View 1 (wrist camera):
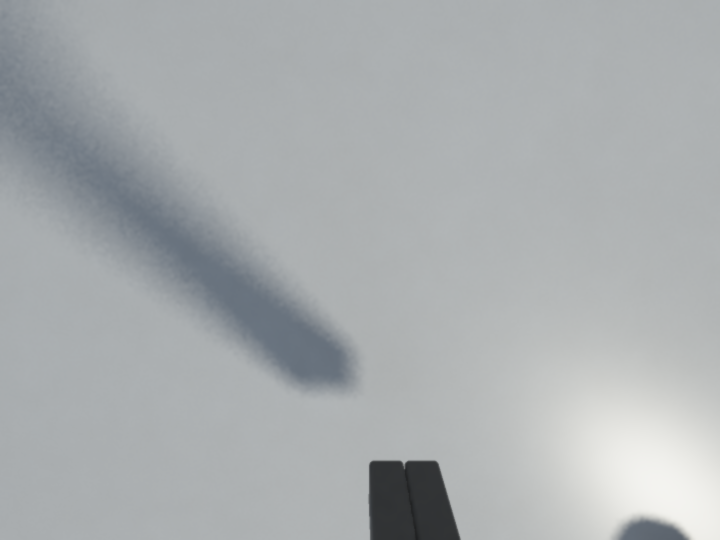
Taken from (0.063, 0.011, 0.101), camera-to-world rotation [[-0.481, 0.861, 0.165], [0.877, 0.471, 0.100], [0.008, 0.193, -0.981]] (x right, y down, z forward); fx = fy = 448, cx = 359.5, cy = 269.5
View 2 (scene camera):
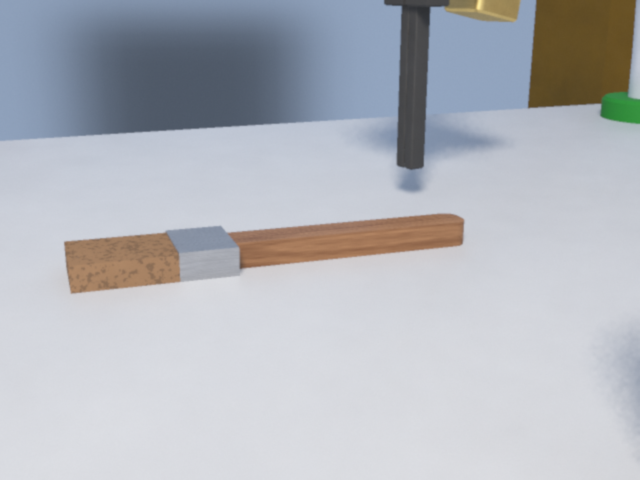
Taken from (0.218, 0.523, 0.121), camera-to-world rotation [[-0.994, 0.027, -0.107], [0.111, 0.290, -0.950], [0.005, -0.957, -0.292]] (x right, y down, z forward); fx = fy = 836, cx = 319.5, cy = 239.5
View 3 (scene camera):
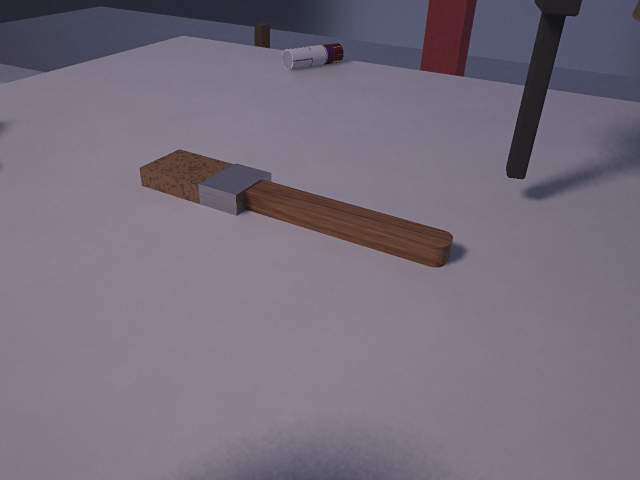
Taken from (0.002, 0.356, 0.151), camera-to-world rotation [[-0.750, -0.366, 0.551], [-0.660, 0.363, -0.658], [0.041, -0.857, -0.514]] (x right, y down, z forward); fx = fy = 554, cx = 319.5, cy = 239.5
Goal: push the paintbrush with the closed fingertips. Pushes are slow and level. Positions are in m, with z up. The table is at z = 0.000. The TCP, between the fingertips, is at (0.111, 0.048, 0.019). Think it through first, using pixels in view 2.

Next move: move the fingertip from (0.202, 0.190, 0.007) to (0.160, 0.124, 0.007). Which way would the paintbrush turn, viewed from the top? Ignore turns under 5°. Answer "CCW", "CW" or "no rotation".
Center of mass: (247, 248)
Path: (268, 268) to (345, 223)
Looking along the push, its line passes 0.024 m right of the center of mass.
Pushing on the right turns it counterclockwise.
Answer: CCW
